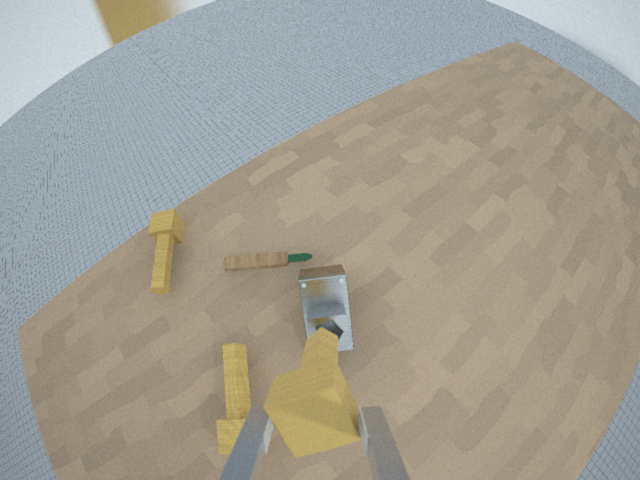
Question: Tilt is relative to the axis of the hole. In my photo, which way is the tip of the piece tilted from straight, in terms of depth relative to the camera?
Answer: Away from the camera

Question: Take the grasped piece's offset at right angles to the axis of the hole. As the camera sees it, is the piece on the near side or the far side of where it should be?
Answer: the near side

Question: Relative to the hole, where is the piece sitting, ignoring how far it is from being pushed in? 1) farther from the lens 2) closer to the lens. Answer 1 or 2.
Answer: 2

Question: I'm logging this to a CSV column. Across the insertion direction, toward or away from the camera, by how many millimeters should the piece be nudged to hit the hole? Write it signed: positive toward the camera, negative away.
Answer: -4.7

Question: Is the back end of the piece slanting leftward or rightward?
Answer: It slants leftward.

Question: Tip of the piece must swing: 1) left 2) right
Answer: 1

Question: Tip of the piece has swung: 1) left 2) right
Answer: 2

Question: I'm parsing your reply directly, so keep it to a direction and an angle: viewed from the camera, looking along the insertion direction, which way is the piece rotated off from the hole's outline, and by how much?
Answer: counterclockwise 16°

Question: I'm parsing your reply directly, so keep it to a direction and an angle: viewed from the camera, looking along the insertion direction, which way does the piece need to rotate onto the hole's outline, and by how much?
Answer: clockwise 16°

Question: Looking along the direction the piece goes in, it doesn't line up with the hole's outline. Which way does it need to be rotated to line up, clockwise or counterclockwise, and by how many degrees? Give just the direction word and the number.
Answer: clockwise 16

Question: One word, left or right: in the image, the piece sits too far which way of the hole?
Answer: left
